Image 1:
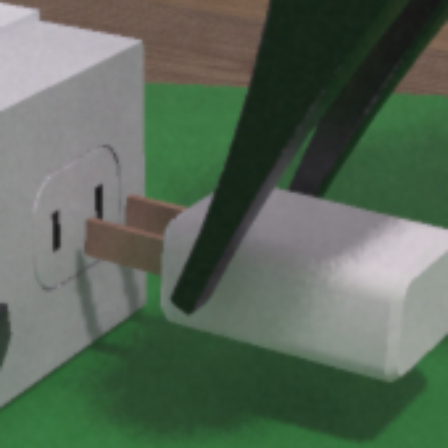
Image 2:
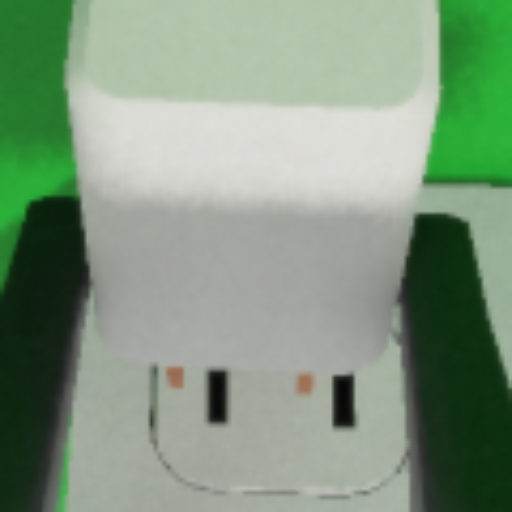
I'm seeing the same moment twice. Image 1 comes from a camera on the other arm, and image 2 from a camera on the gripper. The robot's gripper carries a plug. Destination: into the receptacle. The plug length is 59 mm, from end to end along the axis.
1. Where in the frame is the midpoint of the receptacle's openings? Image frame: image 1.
[77, 217]
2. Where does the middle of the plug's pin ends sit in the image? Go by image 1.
[106, 223]
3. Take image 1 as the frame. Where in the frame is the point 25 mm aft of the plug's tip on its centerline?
[238, 257]
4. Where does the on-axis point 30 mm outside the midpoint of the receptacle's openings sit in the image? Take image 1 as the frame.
[236, 254]
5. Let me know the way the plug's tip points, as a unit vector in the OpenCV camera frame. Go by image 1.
[-0.90, -0.22, 0.37]
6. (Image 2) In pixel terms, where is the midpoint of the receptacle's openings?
[280, 393]
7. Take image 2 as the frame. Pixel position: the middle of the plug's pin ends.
[240, 362]
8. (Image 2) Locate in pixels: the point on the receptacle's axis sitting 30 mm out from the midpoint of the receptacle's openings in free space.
[298, 261]
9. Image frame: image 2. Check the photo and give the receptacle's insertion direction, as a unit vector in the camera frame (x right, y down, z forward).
[0.02, 0.51, 0.86]
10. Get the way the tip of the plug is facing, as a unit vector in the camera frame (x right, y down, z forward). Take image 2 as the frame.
[0.03, 0.54, 0.84]
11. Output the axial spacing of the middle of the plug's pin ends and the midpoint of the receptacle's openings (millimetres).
3.0 mm
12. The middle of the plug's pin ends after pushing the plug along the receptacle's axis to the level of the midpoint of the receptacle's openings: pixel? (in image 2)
[240, 374]
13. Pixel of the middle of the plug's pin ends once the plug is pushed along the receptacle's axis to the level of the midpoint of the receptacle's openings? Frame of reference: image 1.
[91, 220]
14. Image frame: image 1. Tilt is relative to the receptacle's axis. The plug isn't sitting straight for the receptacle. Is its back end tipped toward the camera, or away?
Away
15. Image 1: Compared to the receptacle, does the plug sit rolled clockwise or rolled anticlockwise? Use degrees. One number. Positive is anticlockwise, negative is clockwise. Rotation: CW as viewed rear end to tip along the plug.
-1.9
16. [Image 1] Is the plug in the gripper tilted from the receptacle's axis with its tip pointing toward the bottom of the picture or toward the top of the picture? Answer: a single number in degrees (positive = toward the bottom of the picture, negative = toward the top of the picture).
-1.2
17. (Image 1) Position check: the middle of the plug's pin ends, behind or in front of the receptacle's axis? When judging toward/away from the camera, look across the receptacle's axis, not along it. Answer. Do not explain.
behind
